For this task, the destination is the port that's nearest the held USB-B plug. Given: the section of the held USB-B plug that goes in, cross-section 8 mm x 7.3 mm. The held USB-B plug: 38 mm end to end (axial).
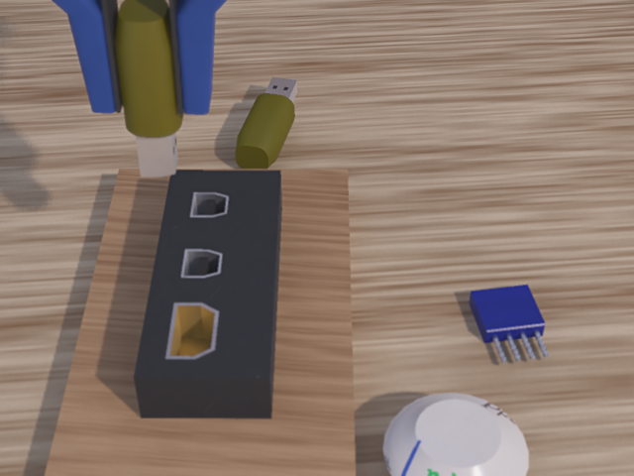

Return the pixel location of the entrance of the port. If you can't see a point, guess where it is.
(202, 263)

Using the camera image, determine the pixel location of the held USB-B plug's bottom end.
(159, 166)

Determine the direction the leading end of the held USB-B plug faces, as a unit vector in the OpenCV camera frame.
[-0.01, 0.75, 0.66]

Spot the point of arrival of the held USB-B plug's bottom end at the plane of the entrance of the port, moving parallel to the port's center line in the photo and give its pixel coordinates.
(172, 263)

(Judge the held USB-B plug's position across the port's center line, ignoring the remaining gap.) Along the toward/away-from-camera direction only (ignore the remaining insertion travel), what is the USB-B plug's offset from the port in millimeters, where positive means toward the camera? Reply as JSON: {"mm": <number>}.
{"mm": -1.2}

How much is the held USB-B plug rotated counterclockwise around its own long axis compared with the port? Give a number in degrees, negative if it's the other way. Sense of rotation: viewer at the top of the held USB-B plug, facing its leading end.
0.0
